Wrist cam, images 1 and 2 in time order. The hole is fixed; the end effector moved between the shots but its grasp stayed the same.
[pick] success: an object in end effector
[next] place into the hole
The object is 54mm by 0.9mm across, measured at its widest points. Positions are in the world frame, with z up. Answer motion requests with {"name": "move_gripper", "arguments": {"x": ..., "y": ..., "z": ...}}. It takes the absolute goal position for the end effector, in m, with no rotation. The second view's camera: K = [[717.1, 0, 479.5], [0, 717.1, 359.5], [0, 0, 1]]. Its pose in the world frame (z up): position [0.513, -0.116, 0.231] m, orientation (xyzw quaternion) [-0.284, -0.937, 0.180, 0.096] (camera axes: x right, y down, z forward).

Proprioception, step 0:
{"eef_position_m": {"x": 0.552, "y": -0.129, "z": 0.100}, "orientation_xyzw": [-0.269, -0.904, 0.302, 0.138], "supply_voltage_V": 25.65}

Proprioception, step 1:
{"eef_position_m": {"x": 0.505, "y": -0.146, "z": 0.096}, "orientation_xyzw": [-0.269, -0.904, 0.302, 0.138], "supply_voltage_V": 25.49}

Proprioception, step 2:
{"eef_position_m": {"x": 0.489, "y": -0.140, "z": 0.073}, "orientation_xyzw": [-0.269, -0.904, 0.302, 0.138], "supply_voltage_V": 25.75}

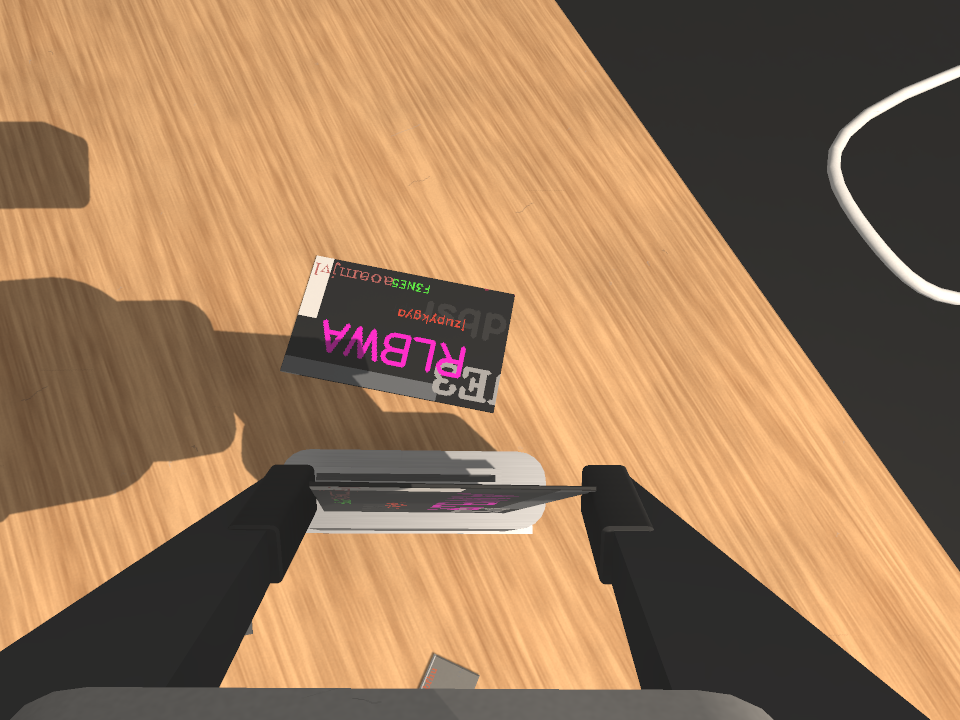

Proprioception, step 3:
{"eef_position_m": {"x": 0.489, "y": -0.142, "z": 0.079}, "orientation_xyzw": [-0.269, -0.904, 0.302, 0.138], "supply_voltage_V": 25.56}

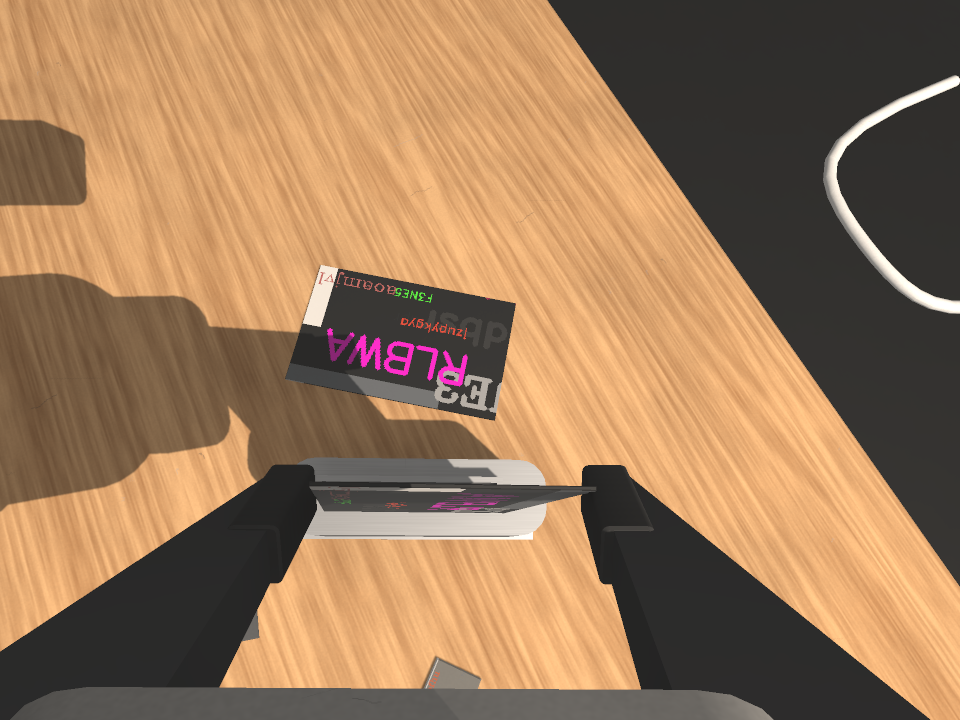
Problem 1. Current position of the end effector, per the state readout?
{"x": 0.489, "y": -0.142, "z": 0.079}
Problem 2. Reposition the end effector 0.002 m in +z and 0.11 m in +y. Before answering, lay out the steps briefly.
Now at {"x": 0.489, "y": -0.142, "z": 0.079}
Move by {"x": 0.000, "y": 0.110, "z": 0.002}
x: 0.489 + 0.000 = 0.489
y: -0.142 + 0.110 = -0.032
z: 0.079 + 0.002 = 0.081
Answer: {"name": "move_gripper", "arguments": {"x": 0.489, "y": -0.032, "z": 0.081}}
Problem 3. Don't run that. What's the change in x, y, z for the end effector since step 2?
{"x": 0.000, "y": -0.002, "z": 0.006}
